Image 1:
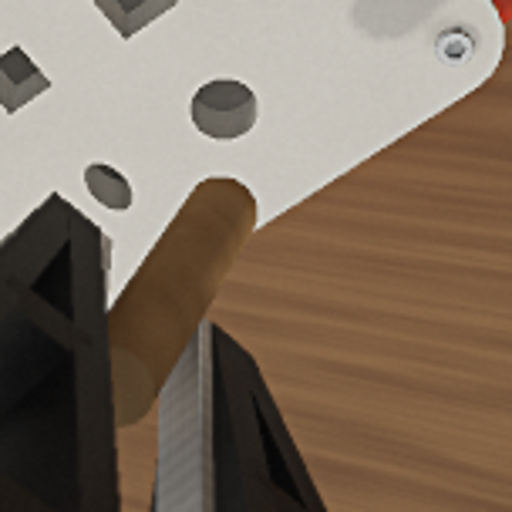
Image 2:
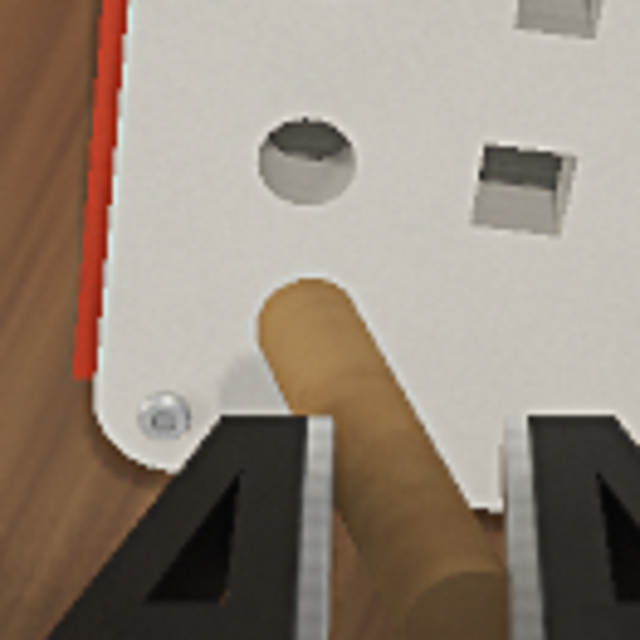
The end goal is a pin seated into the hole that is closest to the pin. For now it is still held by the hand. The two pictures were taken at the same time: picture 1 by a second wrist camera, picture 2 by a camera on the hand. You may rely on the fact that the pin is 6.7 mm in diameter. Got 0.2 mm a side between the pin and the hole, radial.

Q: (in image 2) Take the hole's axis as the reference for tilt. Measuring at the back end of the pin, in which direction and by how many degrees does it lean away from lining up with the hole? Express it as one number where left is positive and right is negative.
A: -15.0°
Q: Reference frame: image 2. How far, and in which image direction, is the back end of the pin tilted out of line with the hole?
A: 15.0° to the right
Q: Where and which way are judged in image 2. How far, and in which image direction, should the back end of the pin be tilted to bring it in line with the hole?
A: 15.0° to the left
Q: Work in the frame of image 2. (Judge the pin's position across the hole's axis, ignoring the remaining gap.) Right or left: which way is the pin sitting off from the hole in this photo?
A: right
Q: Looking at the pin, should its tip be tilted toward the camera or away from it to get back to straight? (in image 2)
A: toward
